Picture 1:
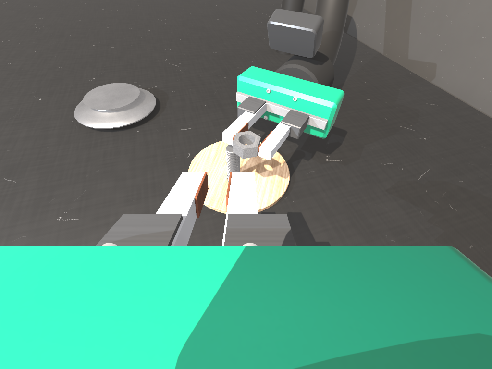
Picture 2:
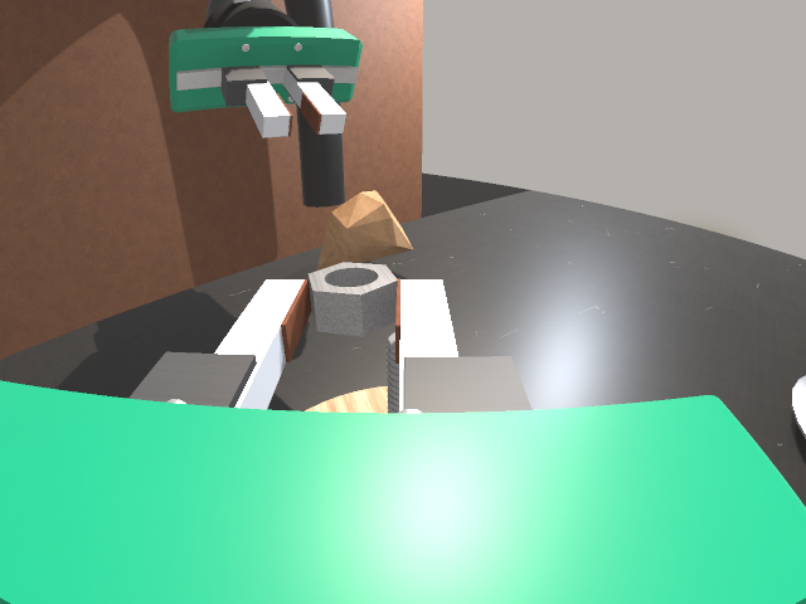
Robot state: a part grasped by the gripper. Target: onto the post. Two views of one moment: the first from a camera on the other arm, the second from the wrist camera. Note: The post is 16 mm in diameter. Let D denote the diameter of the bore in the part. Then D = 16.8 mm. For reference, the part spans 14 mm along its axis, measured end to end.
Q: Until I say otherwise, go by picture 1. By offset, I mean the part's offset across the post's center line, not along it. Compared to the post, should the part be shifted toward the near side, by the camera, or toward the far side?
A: Toward the far side, 11.1 mm.

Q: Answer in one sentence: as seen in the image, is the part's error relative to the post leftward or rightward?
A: Its error is rightward.

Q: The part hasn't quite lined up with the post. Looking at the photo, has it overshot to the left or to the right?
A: It has overshot to the right.
